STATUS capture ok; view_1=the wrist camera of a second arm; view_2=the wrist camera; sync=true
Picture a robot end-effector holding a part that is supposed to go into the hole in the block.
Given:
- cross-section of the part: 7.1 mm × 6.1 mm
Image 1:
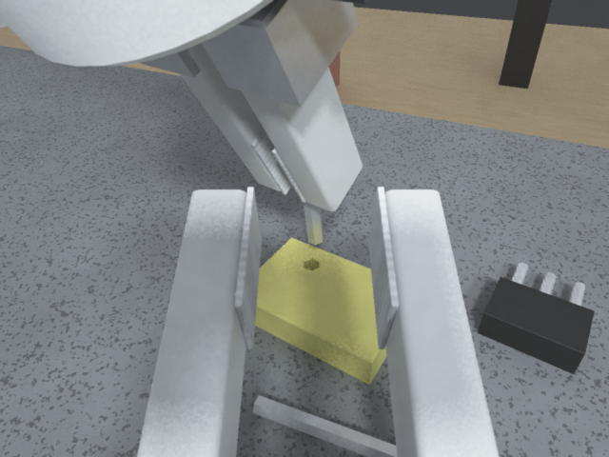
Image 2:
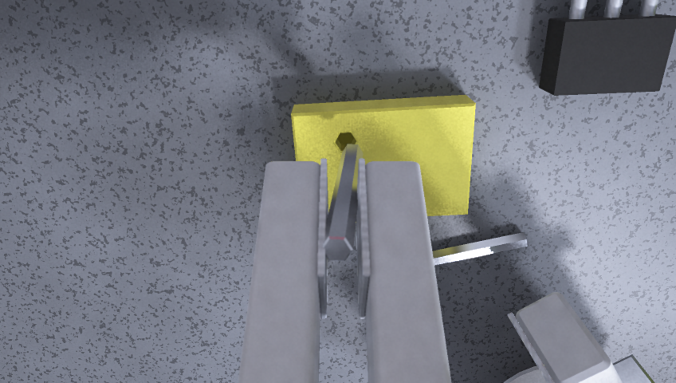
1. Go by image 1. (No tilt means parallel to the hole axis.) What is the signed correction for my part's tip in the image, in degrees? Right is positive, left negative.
-4.5°

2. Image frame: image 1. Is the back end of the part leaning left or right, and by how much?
Left, 4.5°

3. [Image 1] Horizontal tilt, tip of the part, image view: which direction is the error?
Right

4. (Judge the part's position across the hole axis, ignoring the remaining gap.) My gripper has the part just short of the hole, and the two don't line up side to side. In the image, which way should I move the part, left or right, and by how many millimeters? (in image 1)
Left, 2.2 mm

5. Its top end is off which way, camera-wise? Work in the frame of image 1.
Away from the camera.

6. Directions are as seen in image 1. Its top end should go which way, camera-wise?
Toward the camera.
